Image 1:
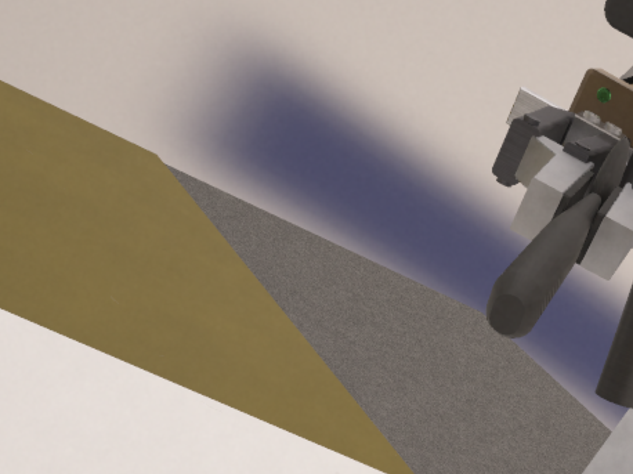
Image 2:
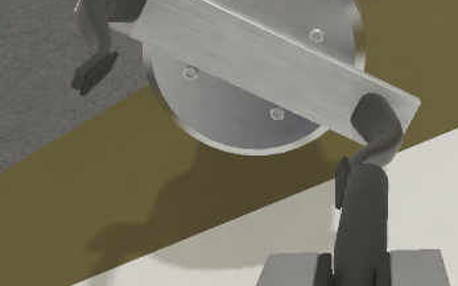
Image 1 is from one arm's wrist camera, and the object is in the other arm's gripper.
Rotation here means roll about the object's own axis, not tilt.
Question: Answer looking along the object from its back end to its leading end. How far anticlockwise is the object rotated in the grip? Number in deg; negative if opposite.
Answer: -4.6
